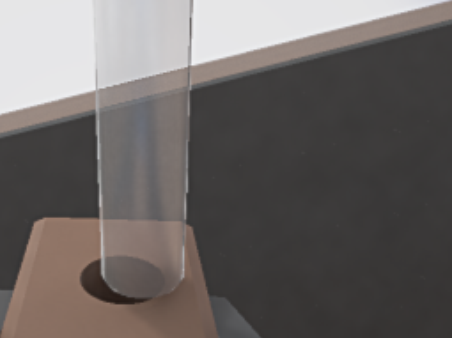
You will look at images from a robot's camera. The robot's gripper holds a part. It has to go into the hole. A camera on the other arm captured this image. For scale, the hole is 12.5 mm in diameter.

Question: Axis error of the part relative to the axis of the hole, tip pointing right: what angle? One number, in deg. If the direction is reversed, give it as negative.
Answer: 3
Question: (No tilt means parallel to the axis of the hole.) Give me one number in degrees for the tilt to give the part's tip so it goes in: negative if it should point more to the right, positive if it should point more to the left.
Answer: +3°
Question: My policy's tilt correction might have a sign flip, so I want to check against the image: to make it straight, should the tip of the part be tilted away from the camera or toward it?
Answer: The tip should be tilted away from the camera.
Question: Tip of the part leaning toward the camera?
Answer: Yes
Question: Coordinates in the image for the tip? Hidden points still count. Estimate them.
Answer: [142, 278]
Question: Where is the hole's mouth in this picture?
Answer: [122, 278]
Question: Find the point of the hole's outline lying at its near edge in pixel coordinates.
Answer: [120, 304]
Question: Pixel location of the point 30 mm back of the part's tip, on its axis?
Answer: [142, 69]
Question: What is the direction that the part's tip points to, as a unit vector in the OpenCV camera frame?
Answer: [0.03, 0.91, 0.40]
